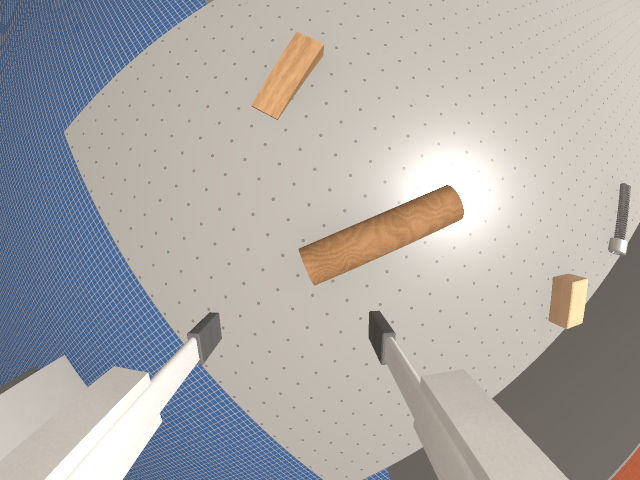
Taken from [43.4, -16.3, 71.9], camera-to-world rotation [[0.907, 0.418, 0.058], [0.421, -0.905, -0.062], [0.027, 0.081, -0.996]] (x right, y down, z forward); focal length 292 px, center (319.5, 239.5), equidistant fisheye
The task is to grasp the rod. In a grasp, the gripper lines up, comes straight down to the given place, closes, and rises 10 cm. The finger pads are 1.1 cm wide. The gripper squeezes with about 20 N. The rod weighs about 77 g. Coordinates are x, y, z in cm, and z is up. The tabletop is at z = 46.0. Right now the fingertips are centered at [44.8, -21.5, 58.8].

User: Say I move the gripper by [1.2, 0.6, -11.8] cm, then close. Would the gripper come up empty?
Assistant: Yes.

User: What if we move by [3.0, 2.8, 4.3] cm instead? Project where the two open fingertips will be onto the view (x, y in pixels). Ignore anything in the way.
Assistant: [292, 341] and [490, 324]

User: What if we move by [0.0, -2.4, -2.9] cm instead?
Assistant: [222, 340] and [341, 341]
